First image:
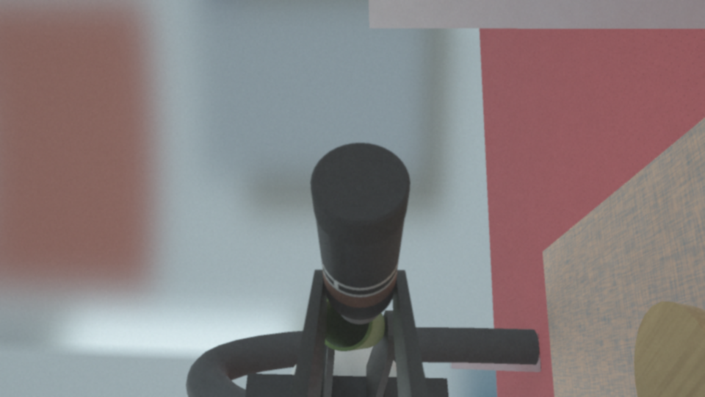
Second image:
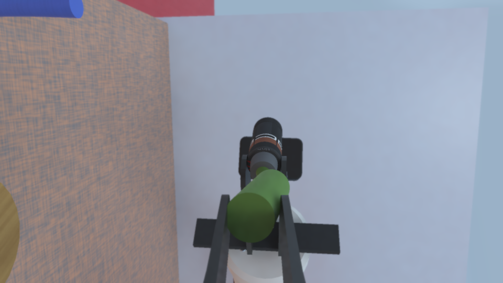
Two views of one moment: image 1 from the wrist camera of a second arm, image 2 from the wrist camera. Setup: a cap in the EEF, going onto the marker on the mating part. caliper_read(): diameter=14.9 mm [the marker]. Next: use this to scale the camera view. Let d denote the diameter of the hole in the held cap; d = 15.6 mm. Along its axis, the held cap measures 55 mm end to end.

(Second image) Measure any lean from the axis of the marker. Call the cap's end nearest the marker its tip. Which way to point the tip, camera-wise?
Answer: Toward the camera.

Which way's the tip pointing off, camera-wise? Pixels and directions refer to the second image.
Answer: Away from the camera.

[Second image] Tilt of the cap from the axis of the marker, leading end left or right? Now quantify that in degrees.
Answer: right, 8°

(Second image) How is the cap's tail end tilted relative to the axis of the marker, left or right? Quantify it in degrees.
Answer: left, 8°

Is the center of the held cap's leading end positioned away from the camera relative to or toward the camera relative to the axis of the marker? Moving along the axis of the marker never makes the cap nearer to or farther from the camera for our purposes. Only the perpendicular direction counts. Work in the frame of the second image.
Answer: away

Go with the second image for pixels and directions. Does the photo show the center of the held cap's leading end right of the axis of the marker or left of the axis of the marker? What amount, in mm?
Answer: right, 4.9 mm

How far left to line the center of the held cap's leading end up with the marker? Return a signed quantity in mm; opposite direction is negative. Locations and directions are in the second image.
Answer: 4.9
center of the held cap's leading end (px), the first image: (343, 321)
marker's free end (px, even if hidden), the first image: (359, 310)
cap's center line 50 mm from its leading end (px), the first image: (362, 325)
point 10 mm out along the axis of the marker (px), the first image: (359, 321)
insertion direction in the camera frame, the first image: [-0.01, -0.54, -0.84]
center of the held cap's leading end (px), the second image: (271, 187)
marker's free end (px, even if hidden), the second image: (262, 179)
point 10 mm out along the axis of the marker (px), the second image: (261, 189)
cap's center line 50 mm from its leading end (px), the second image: (252, 213)
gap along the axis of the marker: 4.4 mm
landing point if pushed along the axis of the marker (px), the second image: (271, 182)
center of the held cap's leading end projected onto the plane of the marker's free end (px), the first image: (343, 316)
